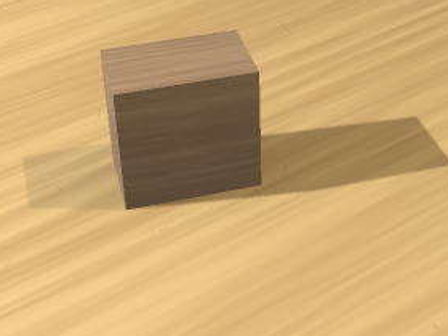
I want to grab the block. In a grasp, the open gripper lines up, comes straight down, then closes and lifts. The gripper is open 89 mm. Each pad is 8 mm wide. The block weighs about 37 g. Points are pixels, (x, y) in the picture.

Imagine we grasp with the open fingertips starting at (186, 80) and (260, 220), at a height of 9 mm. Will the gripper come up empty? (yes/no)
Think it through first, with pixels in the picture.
Way in: clear.
The fingers overlap it by 36 mm from their tips.
Width at the pads: 29 mm
Once gripped, the pads press on it head-on.
Weight: about 37 g
Center of mass: (181, 118), 13 mm horizontally from the middle of where it's gripped
The pads can hold that.
Answer: no
